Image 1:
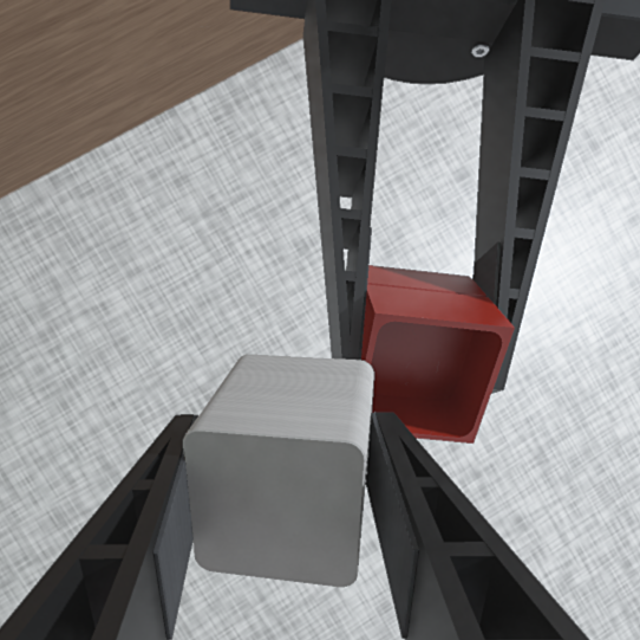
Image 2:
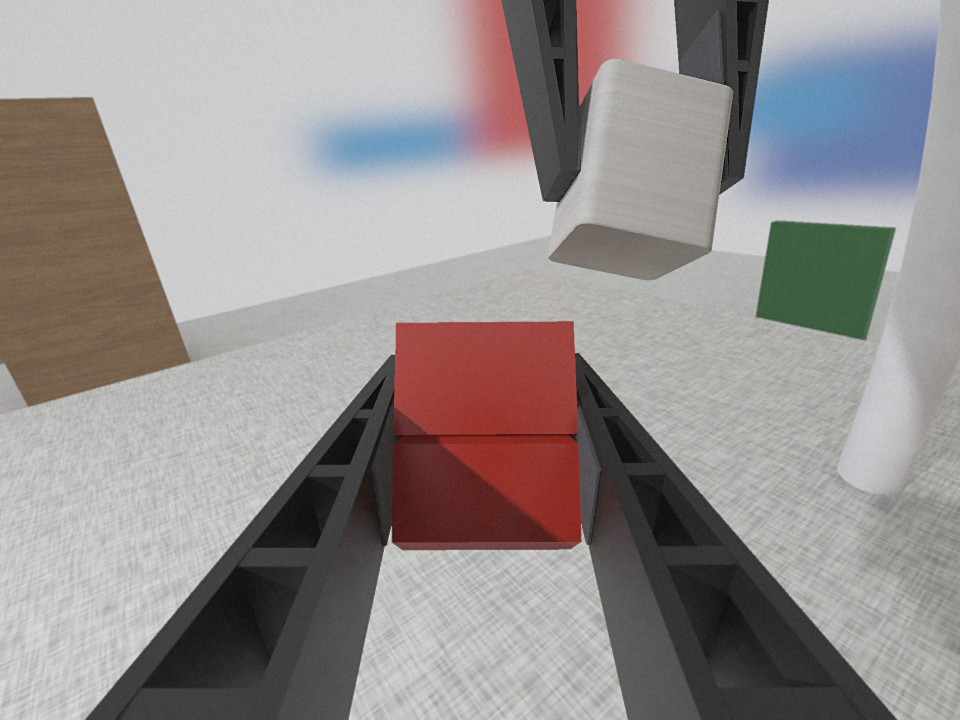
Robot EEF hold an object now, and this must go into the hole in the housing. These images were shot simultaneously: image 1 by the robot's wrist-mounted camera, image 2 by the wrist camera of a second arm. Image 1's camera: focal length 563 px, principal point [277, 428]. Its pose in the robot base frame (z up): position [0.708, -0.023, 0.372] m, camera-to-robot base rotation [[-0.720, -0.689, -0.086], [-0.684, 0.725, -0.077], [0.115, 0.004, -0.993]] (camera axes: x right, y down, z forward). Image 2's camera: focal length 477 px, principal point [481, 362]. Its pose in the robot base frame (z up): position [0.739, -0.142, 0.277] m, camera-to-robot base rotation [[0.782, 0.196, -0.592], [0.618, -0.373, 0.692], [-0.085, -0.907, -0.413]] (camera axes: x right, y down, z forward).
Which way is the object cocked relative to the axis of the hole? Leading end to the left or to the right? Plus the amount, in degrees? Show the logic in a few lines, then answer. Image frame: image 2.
Leading end at [621, 255]
30 mm back along its center line: [639, 131]
If it were straight, that would be at [614, 134]
The difference has a component of 24.3 px to the right
At about 4.42 px/mm, that's 24.3 / 4.42 = 5.5 mm
Its tail end leans asin(5.5 / 30) = 11° that way, so its leading end points to the left
Answer: Left, 11°

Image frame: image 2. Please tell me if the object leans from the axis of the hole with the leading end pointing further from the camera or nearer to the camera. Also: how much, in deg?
Further, 2°

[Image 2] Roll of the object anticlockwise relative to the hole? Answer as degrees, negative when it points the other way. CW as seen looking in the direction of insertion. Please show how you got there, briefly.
Across its leading end, its midline runs from [560, 243] to [680, 268]
Matched to the hole, that would run from [558, 245] to [684, 265]
So it's rolled about 7° anticlockwise
Answer: 7

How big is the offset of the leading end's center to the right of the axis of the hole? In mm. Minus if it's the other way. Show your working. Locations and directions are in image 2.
Leading end at [621, 255], hole at [484, 339]
Gap along the axis ≈ 19.5 mm
Pushed straight in, it lands at [625, 339]
Its miss has a component of 140.5 px to the right
Scale that way ≈ 4.59 px/mm
Offset = 140.5 / 4.59 = 30.6 mm
Answer: 30.6

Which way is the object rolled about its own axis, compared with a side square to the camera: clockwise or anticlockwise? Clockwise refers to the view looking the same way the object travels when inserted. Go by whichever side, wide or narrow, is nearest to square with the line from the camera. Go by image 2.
Anticlockwise

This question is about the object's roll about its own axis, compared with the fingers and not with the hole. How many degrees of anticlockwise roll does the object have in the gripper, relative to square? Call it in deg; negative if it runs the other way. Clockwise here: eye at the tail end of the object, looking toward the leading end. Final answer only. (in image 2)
0

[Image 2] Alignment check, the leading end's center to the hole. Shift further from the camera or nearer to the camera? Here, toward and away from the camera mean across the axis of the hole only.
Nearer

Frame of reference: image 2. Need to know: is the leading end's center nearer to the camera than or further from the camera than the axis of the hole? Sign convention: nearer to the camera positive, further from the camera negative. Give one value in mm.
-6.7

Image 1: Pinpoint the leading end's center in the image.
[303, 419]

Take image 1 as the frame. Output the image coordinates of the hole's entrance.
[427, 383]

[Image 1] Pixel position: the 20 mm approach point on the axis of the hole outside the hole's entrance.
[447, 426]

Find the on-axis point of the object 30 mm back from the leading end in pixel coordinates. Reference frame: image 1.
[277, 497]

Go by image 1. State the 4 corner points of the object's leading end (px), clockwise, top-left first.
[235, 352], [374, 360], [366, 481], [241, 470]

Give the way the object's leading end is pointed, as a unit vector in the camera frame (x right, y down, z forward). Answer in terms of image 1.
[0.18, -0.46, 0.87]

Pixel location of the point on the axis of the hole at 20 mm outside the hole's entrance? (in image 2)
[484, 251]

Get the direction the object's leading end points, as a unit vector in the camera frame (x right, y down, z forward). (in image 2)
[-0.17, 0.98, -0.08]

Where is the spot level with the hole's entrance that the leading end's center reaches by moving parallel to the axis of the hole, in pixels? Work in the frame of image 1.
[301, 377]
